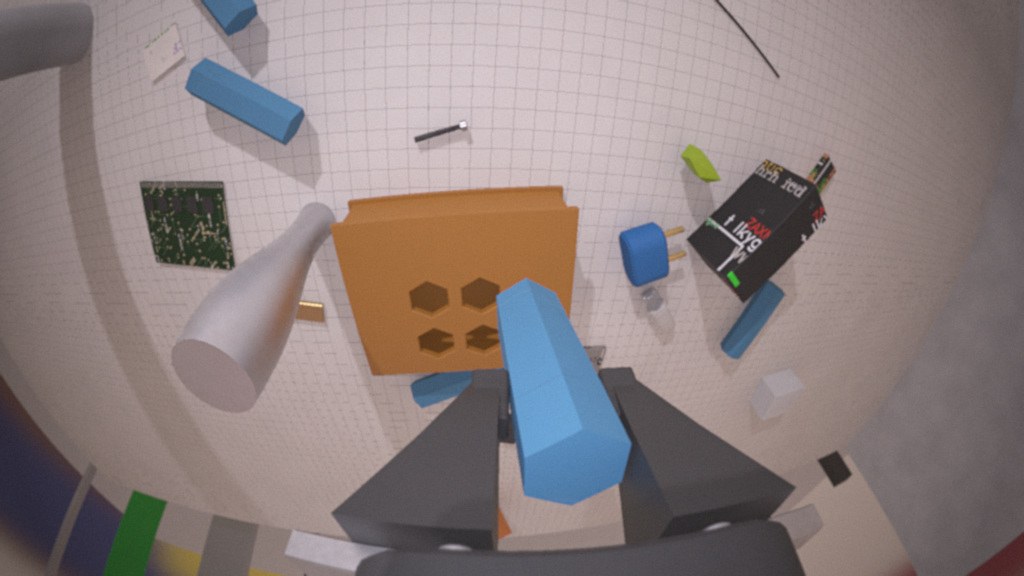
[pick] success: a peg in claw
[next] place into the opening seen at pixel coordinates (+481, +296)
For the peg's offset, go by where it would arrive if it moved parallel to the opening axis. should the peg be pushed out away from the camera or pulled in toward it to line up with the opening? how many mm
pushed out away from the camera, 36 mm
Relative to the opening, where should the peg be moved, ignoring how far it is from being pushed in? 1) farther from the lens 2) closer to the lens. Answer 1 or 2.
1
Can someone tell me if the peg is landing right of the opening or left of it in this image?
It's landing right of it.
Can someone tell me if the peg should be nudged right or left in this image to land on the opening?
It should be nudged left.
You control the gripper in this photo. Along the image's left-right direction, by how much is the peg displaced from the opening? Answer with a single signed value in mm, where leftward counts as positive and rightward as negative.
-18 mm
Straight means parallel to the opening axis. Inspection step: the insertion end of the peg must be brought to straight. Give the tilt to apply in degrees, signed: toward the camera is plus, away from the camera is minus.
11°
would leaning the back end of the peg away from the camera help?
yes
